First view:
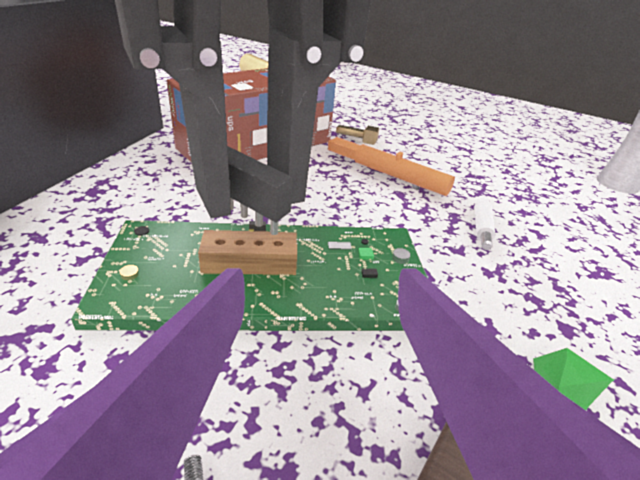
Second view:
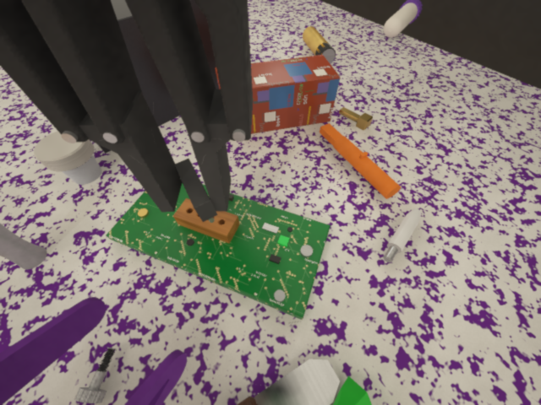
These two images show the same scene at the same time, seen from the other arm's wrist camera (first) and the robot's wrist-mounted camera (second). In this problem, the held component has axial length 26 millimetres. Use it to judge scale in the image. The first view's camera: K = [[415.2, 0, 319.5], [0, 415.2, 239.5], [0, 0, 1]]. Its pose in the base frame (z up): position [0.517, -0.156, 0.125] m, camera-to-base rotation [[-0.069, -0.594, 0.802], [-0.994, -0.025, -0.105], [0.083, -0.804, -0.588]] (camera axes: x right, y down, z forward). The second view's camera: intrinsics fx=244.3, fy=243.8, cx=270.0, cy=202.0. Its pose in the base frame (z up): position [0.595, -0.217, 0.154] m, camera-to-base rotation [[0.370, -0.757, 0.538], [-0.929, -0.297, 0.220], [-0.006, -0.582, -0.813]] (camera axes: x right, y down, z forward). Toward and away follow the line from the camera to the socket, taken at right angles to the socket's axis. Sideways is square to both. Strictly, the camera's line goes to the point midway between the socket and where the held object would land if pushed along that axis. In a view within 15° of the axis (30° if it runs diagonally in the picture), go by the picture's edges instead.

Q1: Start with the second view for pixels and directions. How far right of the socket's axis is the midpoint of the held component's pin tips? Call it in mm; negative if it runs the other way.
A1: +1.9
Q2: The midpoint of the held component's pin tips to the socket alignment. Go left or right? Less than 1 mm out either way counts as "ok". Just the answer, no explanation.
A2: left
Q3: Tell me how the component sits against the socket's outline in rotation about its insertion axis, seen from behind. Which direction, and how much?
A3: Clockwise, 39 degrees
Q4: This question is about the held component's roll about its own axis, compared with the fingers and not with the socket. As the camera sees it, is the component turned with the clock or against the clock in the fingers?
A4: against
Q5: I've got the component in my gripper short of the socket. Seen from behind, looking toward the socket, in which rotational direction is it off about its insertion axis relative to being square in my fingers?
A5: Counter-clockwise
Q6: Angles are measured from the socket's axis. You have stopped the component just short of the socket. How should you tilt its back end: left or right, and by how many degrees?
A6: Right, 4°
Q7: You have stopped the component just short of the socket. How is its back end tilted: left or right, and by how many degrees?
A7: Left, 4°
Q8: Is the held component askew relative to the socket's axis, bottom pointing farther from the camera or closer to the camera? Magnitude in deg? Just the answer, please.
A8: farther, 4°
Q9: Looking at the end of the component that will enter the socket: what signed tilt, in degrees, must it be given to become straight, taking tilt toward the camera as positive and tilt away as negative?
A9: 4°
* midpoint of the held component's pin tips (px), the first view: [251, 220]
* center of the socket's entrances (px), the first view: [249, 242]
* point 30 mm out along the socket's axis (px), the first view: [248, 178]
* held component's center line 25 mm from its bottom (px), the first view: [250, 167]
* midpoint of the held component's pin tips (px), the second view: [204, 205]
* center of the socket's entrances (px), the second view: [205, 215]
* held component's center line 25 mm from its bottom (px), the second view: [191, 182]
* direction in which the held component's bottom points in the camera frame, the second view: [0.04, 0.51, 0.86]
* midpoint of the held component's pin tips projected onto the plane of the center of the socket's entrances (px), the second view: [208, 214]
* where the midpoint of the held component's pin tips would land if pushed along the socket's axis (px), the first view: [252, 239]
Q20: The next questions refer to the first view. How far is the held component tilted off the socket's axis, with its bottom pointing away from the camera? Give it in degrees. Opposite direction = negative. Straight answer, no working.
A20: +5
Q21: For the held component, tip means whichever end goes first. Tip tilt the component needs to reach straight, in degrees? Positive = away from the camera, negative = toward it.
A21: -5°
